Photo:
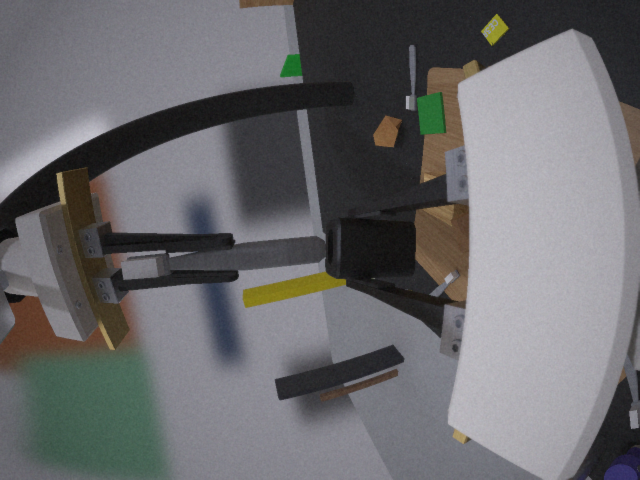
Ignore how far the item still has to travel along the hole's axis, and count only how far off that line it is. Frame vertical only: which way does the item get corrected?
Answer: Toward the top
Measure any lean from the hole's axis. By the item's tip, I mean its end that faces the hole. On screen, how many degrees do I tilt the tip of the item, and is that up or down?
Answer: 7°, down
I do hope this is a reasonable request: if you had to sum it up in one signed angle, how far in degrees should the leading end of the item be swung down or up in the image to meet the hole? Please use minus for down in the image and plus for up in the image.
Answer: -7°
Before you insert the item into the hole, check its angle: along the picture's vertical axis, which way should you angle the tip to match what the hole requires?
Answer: Down
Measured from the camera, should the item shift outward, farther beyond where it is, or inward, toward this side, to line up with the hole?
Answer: Outward
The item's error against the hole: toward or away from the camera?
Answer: Toward
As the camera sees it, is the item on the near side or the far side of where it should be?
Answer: the near side
